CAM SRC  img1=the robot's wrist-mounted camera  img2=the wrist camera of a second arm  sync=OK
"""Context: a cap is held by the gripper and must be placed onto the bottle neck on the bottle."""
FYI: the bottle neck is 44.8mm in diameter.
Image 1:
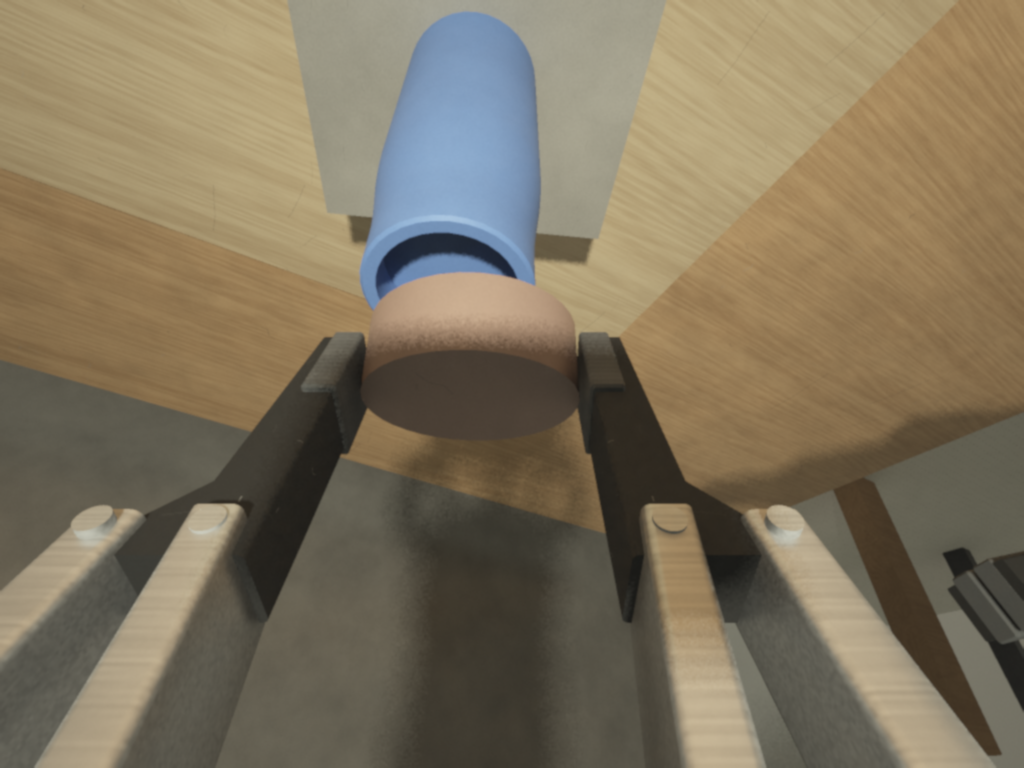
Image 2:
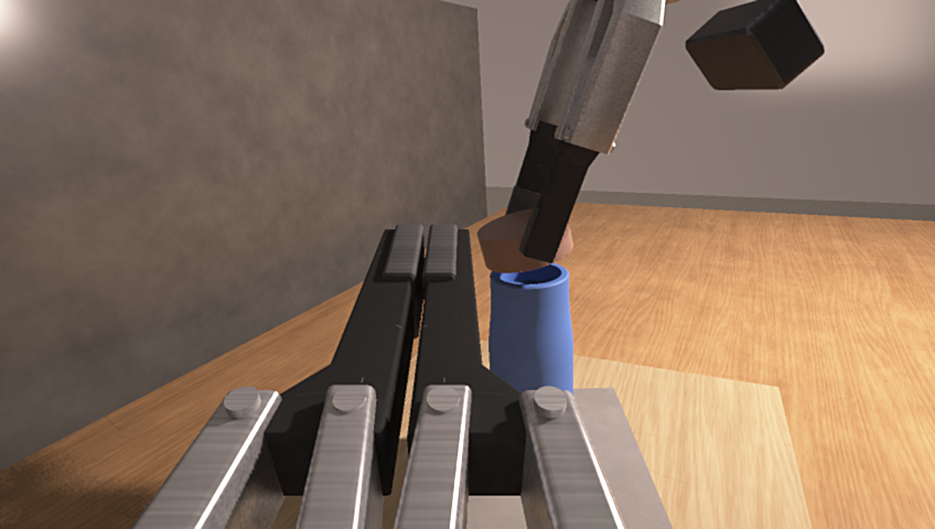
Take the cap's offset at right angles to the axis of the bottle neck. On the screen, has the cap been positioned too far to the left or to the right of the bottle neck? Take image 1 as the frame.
It has been positioned too far to the right.
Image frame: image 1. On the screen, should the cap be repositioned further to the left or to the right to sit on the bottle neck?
It should be repositioned further to the left.
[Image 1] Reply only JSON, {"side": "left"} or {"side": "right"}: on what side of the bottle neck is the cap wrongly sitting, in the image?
{"side": "right"}
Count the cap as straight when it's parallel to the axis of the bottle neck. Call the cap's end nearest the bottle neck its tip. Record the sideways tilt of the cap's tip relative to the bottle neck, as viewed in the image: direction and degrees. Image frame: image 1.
Left, 1.6°
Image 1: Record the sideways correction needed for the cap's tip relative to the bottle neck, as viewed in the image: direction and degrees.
Right, 1.6°
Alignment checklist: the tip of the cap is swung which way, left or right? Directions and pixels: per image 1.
left
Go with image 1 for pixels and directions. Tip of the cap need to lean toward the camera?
No
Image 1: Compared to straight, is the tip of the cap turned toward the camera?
Yes
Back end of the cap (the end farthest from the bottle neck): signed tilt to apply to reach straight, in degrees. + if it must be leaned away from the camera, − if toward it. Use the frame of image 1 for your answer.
-11.7°
